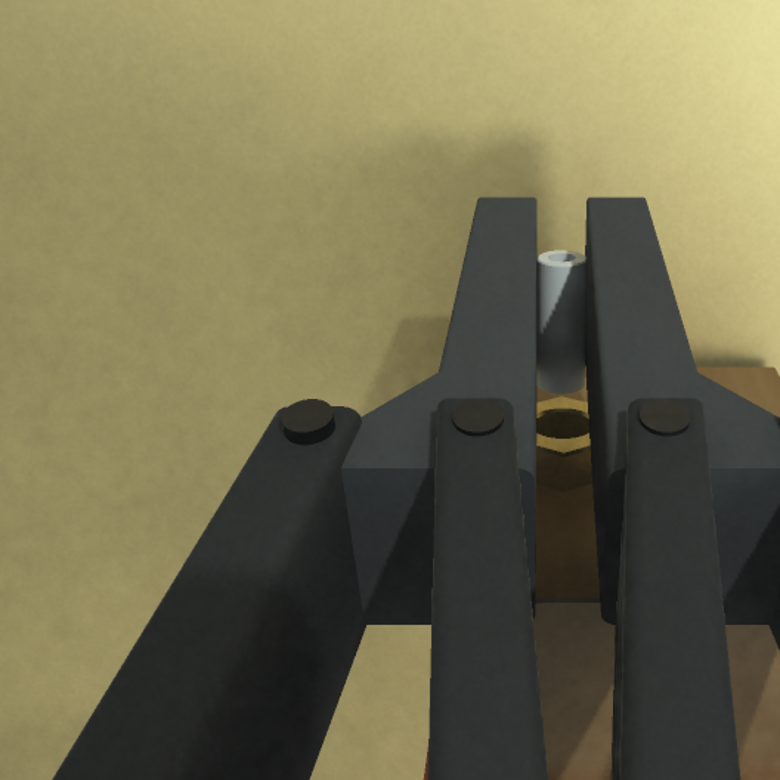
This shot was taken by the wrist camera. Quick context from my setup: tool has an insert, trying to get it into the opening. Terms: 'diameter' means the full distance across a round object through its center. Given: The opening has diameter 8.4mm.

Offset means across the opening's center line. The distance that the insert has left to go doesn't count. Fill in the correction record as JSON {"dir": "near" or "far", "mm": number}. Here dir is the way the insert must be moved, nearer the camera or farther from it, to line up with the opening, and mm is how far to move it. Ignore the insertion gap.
{"dir": "far", "mm": 0.8}
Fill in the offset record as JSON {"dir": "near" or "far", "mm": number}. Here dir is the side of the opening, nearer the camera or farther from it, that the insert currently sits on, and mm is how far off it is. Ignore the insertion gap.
{"dir": "near", "mm": 0.8}
